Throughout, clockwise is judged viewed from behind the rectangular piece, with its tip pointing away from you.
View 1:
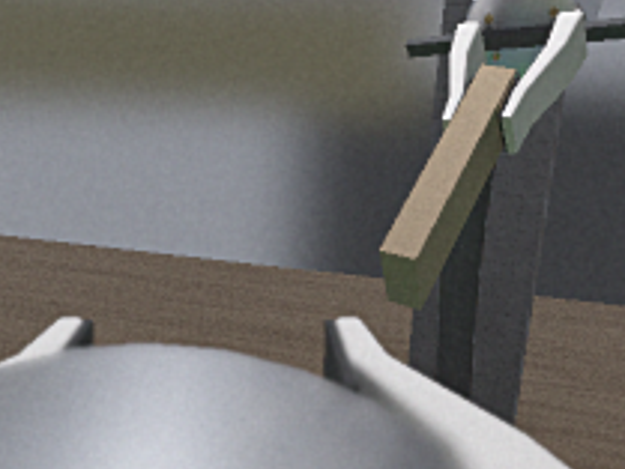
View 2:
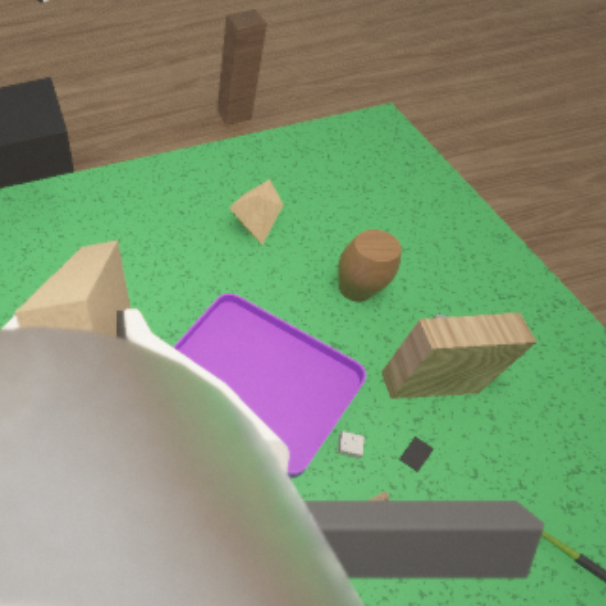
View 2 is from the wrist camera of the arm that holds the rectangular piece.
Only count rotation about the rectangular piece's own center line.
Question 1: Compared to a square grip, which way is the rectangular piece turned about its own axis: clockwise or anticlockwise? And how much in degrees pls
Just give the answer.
11° anticlockwise
